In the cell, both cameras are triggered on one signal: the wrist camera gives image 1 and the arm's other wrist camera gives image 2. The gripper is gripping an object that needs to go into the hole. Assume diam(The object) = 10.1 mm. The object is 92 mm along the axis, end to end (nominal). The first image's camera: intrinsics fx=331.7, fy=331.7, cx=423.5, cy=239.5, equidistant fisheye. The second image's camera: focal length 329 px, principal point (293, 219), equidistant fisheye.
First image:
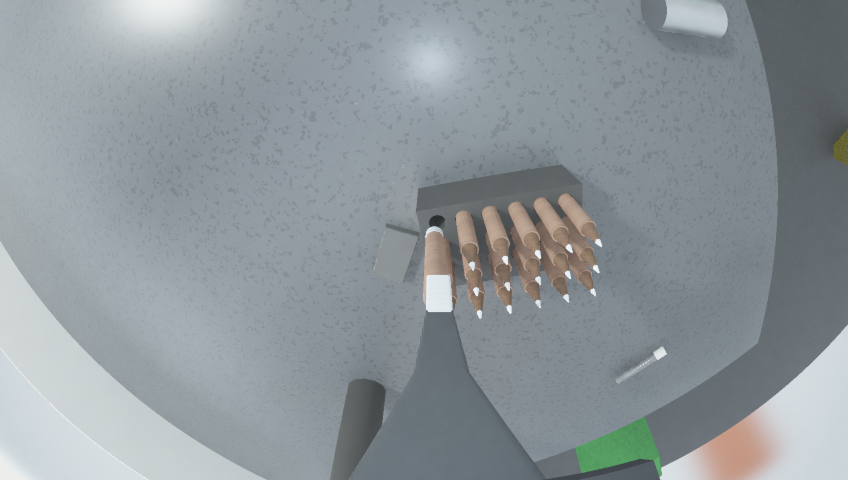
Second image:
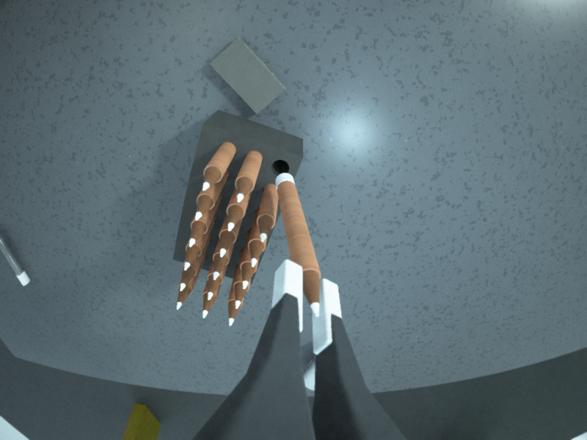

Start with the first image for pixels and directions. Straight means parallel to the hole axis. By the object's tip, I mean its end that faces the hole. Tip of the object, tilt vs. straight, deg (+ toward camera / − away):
-11°

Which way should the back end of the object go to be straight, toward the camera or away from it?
Away from the camera, by 11°.

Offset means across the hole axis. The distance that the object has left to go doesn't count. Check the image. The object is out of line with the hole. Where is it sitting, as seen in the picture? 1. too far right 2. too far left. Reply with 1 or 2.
2

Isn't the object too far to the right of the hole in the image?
No

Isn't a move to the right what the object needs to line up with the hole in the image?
Yes

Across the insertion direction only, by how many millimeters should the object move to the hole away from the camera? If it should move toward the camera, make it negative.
+2.6 mm
